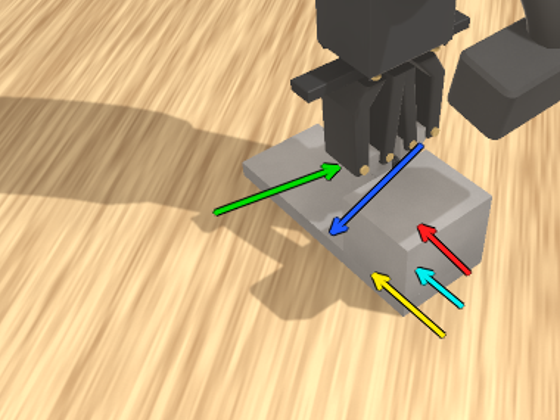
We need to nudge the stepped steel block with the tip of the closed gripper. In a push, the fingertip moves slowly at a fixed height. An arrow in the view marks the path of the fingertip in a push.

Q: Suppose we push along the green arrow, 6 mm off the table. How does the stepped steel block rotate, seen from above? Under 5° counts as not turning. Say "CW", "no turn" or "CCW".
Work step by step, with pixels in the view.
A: The push goes from (216, 212) to (337, 167).
In the view, it goes mostly right.
The center of mass is at (387, 217). Projected to the push's height, it's at (387, 234).
The push's line passes above the center of mass.
Pushing right, above the center of mass, turns it clockwise.
Answer: CW
